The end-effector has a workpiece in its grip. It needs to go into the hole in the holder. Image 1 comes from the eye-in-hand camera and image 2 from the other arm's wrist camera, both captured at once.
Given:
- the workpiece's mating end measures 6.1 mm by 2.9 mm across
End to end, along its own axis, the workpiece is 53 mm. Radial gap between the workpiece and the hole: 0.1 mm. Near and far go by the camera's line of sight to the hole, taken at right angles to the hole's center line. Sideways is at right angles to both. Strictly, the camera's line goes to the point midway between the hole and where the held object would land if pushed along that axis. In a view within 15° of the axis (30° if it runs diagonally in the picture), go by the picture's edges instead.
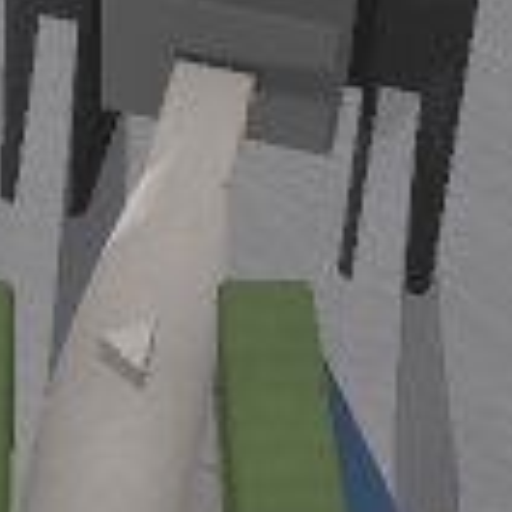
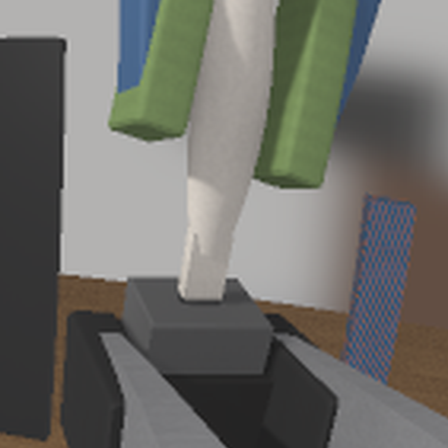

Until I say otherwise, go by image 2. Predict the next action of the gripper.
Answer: It's lined up and straight, so guide it straight in.

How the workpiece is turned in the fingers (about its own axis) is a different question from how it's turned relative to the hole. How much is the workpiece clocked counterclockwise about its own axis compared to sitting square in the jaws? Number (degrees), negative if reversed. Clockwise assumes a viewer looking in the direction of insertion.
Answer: 0

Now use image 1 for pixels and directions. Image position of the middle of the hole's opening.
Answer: [217, 73]

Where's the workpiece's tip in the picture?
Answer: [214, 79]

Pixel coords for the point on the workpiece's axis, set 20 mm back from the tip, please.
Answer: [155, 302]

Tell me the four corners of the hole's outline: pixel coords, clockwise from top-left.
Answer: [177, 51], [258, 68], [256, 94], [176, 77]

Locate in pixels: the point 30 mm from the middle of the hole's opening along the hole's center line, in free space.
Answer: [123, 421]

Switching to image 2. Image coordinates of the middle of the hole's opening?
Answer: [199, 299]

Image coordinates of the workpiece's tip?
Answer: [199, 295]

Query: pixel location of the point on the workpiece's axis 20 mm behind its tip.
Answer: [221, 164]

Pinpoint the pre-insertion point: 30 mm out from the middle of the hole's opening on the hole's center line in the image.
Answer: [229, 98]

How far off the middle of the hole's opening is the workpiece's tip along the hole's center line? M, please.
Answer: 0.0007 m

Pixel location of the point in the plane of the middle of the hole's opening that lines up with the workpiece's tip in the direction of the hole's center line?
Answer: [199, 299]

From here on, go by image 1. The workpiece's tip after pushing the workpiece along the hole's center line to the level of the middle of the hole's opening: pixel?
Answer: [216, 72]
